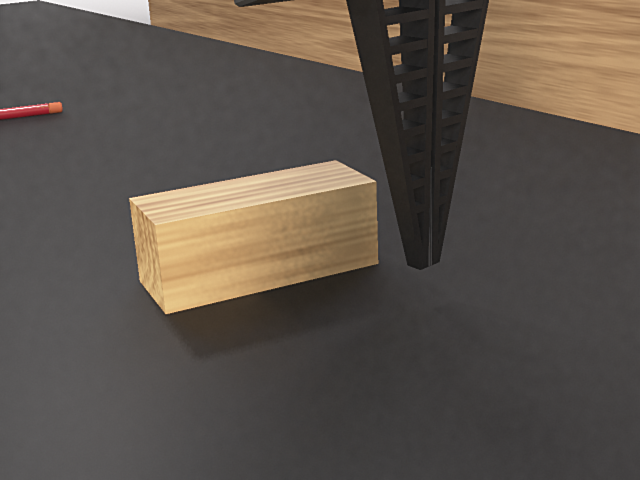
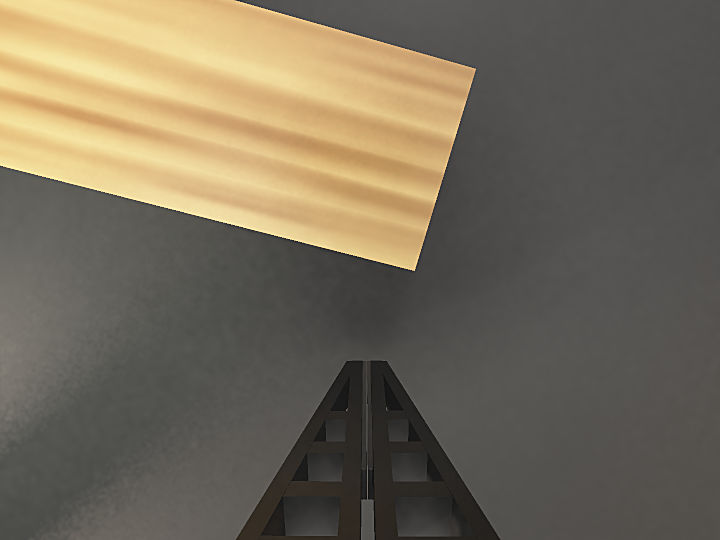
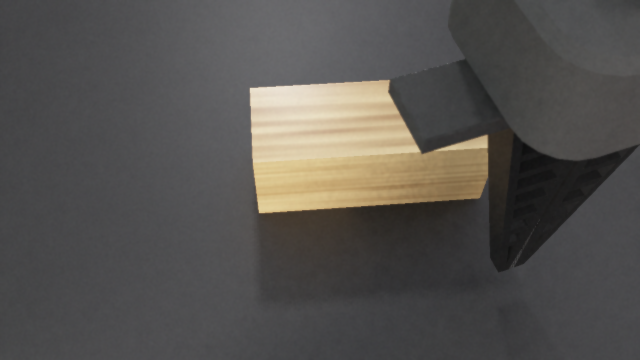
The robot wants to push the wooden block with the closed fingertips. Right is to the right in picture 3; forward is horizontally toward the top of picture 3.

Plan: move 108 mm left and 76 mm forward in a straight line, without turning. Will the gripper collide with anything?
Yes.
